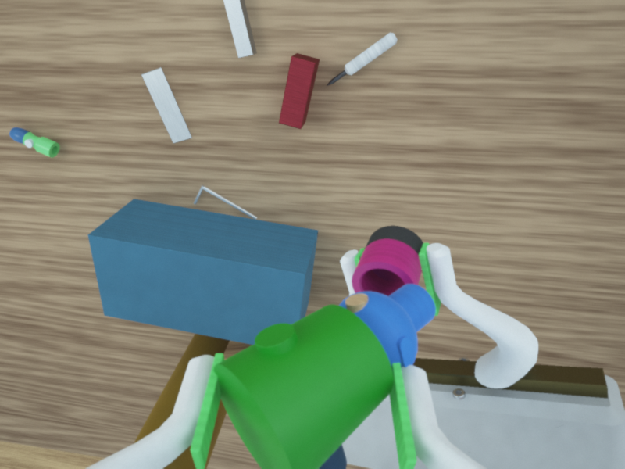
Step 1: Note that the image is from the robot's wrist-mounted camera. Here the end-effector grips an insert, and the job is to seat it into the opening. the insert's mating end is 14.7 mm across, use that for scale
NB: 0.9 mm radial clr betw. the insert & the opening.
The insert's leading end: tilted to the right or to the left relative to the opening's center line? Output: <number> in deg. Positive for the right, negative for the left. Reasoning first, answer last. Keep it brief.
Leading end at x=418, y=302
50 mm back along its center line: x=306, y=385
If it were straight, that would be at x=385, y=435
The difference has a component of 90.5 px to the left
At about 3.86 px/mm, that's 90.5 / 3.86 = 23.4 mm
Its rear end leans asin(23.4 / 50) = 28° that way, so its leading end points to the right
Answer: 28
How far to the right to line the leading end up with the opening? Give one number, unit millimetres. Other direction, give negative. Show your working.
Leading end at x=418, y=302, opening at x=382, y=287
Gap along the axis ≈ 4.8 mm
Pushed straight in, it lands at x=420, y=292
Its miss has a component of 37.6 px to the right
Scale that way ≈ 2.88 px/mm
Offset = 37.6 / 2.88 = 13.1 mm
Answer: -13.1
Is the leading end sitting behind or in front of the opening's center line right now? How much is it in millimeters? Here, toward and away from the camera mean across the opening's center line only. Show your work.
Leading end at x=418, y=302, opening at x=382, y=287
Gap along the axis ≈ 4.8 mm
Pushed straight in, it lands at x=420, y=292
Its miss has a component of 6.6 px toward the viewer
Scale that way ≈ 2.06 px/mm
Offset = 6.6 / 2.06 = 3.2 mm
Answer: In front, 3.2 mm
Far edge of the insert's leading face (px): x=413, y=315
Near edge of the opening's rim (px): x=387, y=271
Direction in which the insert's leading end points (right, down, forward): [0.76, -0.39, 0.52]
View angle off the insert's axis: 51°
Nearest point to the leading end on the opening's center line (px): x=379, y=296
